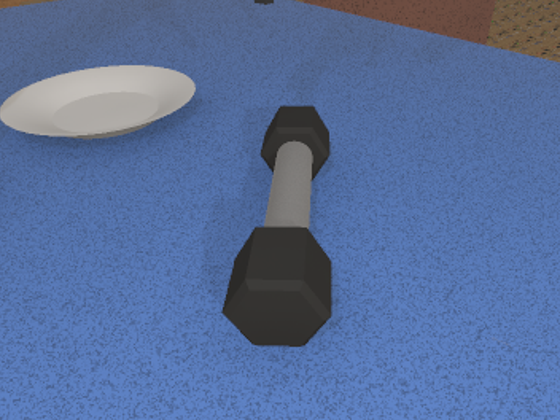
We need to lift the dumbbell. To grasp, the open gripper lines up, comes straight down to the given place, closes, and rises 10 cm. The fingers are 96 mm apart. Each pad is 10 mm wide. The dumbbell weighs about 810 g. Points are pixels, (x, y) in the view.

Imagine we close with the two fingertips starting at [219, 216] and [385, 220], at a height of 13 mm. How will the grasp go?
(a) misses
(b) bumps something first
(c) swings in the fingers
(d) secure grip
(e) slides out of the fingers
d
